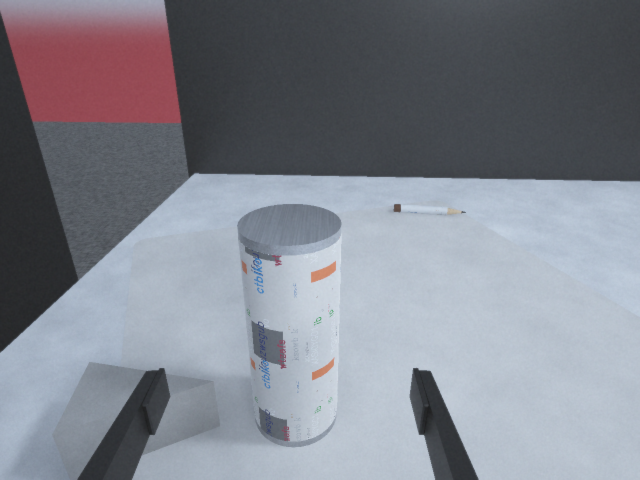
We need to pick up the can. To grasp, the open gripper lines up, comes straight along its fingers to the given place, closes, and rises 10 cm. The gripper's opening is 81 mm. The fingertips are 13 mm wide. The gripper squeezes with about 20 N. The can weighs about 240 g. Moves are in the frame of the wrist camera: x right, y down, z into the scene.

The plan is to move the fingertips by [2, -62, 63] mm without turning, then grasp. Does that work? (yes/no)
no

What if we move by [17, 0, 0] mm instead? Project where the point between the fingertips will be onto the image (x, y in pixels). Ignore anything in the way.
[341, 383]

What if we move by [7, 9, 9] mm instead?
[310, 399]

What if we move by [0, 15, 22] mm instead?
[293, 401]

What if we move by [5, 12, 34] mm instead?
[306, 382]
